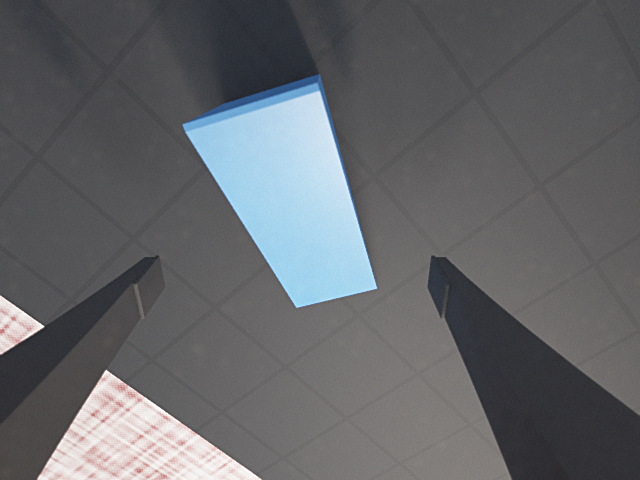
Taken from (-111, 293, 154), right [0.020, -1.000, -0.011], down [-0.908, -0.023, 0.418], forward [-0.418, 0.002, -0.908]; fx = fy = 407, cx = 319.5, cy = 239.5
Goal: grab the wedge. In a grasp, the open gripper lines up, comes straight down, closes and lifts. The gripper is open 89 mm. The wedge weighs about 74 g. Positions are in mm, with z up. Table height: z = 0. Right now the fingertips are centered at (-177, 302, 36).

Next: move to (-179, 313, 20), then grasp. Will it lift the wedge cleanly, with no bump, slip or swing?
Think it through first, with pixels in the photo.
Open fingertips: (147, 252) and (387, 252)
Their height above the table: 20 mm
Way in: clear.
The fingers overlap it by 4 mm from their tips.
They meet a corner or a slope.
That's too steep for friction to hold.
Answer: No.
